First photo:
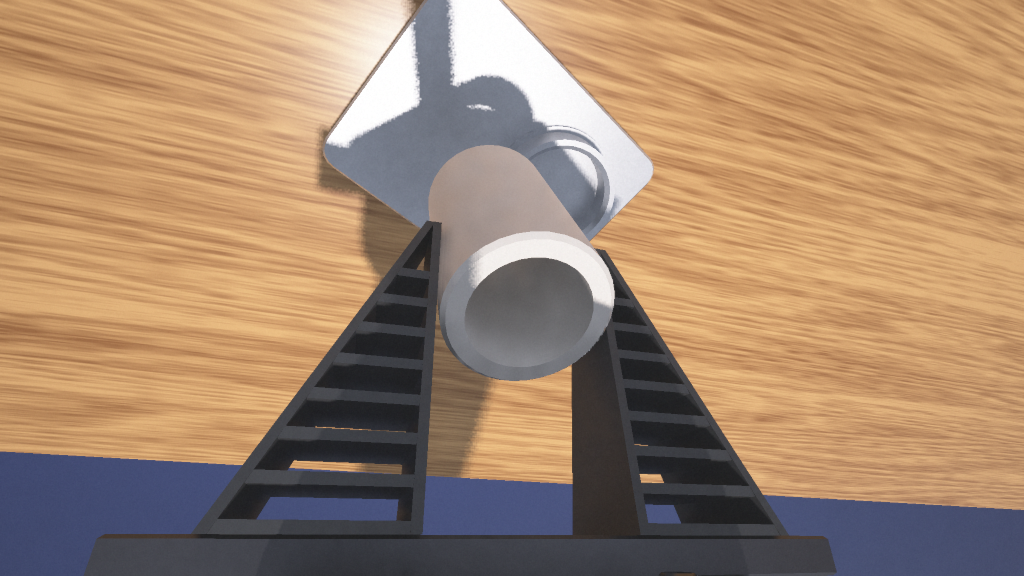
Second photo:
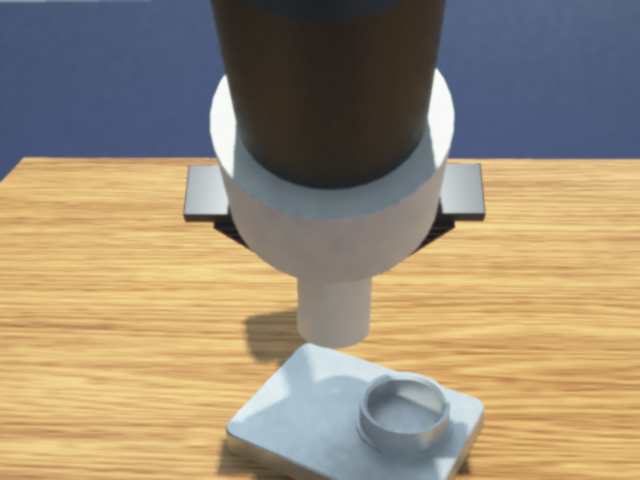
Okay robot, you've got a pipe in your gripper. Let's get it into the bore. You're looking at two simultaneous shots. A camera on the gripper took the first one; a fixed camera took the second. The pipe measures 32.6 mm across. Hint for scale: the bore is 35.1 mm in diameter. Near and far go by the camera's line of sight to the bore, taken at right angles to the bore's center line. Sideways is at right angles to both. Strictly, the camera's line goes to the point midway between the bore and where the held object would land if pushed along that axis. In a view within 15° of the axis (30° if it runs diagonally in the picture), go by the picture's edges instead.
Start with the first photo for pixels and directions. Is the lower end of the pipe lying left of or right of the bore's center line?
Left
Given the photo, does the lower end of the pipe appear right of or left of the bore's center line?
Left
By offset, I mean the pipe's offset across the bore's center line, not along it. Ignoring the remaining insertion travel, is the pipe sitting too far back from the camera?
No.
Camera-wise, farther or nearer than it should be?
Nearer
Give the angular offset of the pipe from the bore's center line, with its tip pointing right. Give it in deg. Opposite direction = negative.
-1
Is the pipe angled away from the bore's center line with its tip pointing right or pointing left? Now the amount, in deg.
Left, 1°
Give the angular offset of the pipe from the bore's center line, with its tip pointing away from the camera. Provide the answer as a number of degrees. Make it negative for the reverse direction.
-1
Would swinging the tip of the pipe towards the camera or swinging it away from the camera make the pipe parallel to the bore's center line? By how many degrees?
Away, 1°
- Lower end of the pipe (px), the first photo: (488, 204)
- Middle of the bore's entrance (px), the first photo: (559, 198)
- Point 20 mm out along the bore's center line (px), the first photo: (573, 219)
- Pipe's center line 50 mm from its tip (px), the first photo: (524, 301)
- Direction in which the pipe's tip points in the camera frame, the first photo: [-0.18, -0.51, 0.84]
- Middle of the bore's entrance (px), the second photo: (404, 401)
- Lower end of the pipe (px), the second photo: (333, 326)
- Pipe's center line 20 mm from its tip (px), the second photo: (334, 289)
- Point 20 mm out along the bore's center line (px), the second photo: (406, 367)
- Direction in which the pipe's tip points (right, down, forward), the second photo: [-0.01, 0.87, 0.49]
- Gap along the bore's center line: 38 mm
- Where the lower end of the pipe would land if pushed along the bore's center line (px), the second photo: (334, 392)
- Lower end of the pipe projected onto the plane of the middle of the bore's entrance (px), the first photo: (475, 163)
